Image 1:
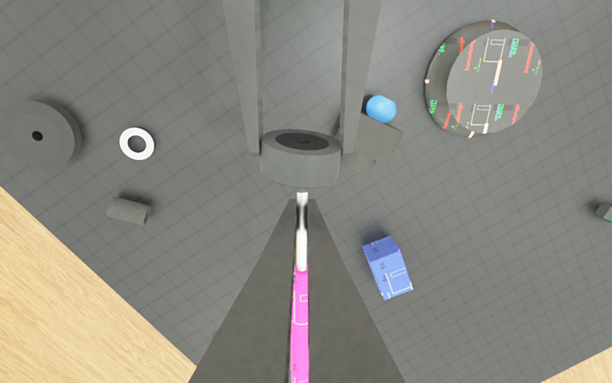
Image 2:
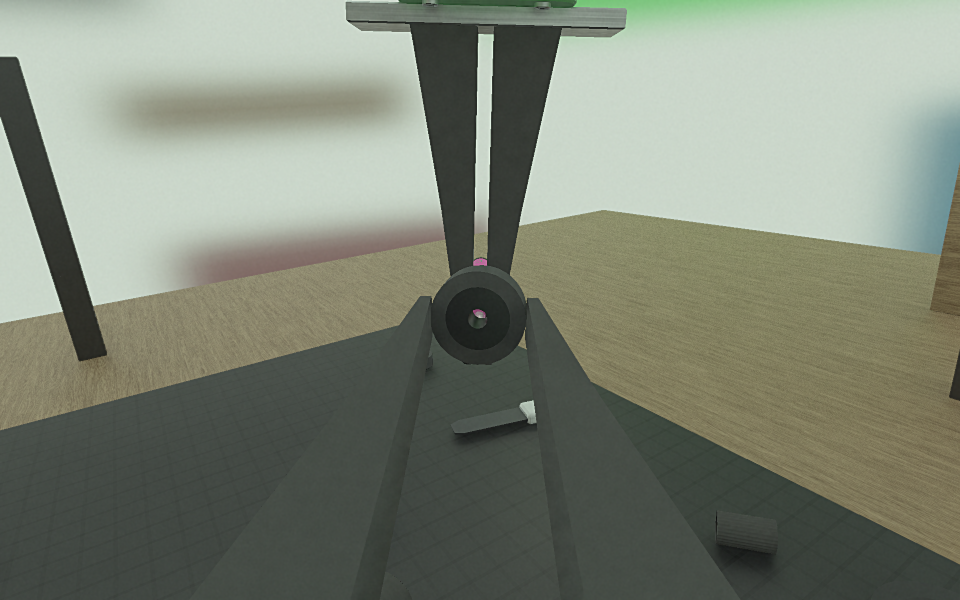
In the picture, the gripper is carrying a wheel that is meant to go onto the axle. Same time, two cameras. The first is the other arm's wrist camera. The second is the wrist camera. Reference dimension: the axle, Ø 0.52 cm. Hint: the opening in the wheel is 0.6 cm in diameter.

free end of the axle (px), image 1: (302, 191)
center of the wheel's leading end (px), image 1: (299, 172)
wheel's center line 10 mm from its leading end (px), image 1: (301, 147)
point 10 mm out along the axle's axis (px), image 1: (302, 170)
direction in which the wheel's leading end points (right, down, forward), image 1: [-0.11, 0.89, 0.44]
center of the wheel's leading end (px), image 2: (481, 309)
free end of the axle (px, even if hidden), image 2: (477, 357)
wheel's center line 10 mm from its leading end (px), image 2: (478, 317)
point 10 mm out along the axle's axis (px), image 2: (477, 370)
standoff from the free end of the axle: 16.4 mm
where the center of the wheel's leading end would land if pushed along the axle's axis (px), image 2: (482, 292)
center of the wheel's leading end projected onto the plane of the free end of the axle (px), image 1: (298, 212)

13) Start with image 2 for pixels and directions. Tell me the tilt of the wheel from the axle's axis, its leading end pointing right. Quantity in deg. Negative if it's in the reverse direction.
5.6

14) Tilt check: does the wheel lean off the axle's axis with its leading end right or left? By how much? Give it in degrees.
5.6° right

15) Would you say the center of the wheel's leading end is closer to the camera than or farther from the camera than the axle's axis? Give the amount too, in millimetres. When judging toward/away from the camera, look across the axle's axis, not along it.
25.7 mm closer

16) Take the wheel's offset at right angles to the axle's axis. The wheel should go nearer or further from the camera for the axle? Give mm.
Further, 25.7 mm.

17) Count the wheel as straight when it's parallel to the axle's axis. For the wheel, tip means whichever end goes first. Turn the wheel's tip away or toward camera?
toward

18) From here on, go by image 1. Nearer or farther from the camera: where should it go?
farther

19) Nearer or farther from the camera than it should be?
nearer
